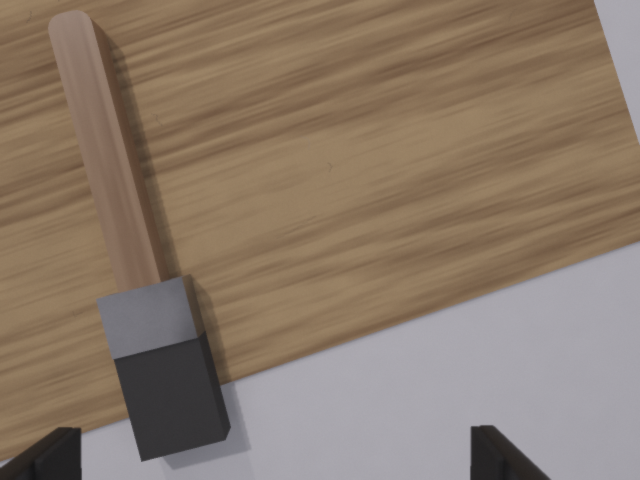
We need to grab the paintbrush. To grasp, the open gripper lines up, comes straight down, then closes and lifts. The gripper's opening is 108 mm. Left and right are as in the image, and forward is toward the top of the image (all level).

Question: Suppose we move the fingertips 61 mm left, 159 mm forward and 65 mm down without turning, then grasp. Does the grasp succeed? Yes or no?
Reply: No

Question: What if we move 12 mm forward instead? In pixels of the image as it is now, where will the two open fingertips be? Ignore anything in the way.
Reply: (81, 411) and (470, 410)

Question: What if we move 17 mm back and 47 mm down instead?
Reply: (148, 435) and (425, 433)

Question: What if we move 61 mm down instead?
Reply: (160, 379) and (417, 379)

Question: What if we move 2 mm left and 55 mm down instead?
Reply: (150, 384) and (415, 383)

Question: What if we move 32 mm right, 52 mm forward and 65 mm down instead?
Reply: (238, 255) and (490, 255)
